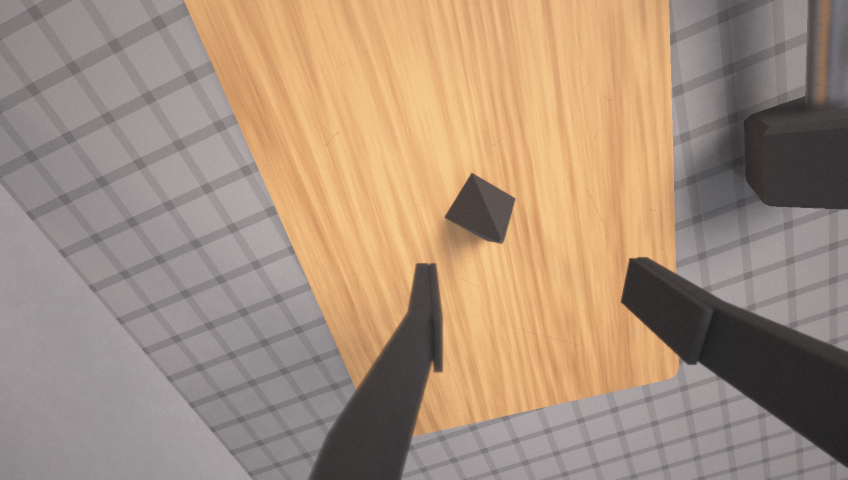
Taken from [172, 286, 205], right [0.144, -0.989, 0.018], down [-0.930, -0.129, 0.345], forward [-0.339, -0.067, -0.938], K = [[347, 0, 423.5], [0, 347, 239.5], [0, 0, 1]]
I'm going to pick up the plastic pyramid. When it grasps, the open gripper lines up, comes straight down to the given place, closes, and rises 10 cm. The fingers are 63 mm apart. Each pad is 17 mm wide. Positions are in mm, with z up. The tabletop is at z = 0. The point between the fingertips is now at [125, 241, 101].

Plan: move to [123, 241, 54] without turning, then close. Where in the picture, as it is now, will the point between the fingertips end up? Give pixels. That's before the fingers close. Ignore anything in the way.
[498, 239]

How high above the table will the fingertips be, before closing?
54 mm

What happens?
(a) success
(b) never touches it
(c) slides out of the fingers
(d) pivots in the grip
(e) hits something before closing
a

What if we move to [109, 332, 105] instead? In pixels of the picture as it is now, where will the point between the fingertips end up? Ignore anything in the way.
[247, 298]

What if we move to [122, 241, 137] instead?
[572, 360]

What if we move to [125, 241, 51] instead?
[497, 233]
